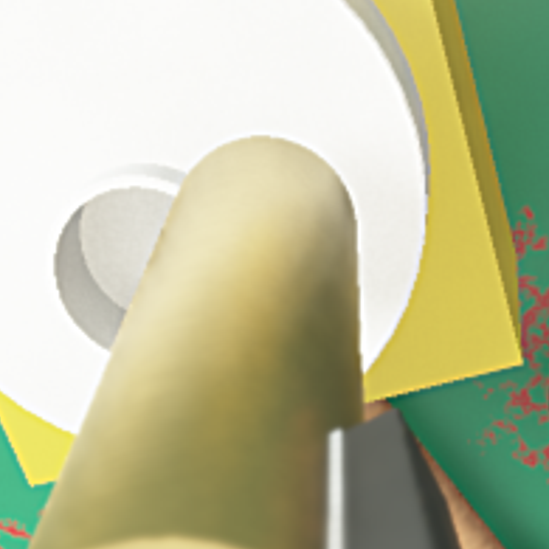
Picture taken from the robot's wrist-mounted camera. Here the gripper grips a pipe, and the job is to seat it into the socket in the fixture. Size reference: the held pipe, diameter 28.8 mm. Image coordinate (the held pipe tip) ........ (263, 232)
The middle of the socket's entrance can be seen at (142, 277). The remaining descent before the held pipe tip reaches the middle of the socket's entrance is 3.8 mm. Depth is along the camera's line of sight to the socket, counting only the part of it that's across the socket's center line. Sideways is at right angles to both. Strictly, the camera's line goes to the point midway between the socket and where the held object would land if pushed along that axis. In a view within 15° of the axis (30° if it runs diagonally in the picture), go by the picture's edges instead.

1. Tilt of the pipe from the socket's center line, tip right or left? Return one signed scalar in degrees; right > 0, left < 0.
-3

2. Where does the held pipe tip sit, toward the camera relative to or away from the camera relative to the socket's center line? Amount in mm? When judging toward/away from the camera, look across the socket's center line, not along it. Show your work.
Tip at (263, 232), socket at (142, 277)
Gap along the axis ≈ 3.8 mm
Pushed straight in, it lands at (267, 224)
Its miss has a component of 107.4 px toward the camera
Scale that way ≈ 6.01 px/mm
Offset = 107.4 / 6.01 = 17.9 mm
Answer: 17.9 mm toward

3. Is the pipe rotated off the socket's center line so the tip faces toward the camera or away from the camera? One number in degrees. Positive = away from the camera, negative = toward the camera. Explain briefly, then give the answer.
Tip at (263, 232)
50 mm back along its center line: (244, 340)
If it were straight, that would be at (211, 357)
The difference has a component of 30.6 px toward the camera
At about 7.49 px/mm, that's 30.6 / 7.49 = 4.1 mm
Its tail end leans asin(4.1 / 50) = 5° that way, so its tip points away from the camera
Answer: +5
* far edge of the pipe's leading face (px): (221, 311)
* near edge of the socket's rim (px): (181, 199)
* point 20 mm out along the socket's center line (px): (115, 322)
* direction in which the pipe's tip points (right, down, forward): [0.01, -0.50, 0.87]
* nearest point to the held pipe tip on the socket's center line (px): (137, 285)
